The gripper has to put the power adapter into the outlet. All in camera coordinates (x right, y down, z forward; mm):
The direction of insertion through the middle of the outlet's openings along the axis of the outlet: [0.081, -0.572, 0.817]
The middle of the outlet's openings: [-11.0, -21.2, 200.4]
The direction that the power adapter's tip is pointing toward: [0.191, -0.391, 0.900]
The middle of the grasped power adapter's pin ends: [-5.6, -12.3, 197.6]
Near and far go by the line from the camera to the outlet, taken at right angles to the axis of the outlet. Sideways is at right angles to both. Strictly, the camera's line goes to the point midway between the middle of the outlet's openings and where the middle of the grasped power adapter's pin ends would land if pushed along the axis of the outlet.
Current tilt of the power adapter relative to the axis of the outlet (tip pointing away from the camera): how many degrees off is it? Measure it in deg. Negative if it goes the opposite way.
10
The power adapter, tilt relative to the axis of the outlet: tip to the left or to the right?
Right
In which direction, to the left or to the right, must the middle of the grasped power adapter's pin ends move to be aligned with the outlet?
Left
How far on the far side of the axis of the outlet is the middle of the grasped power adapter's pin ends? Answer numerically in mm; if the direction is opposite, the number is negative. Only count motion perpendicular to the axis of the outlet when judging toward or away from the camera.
4.3
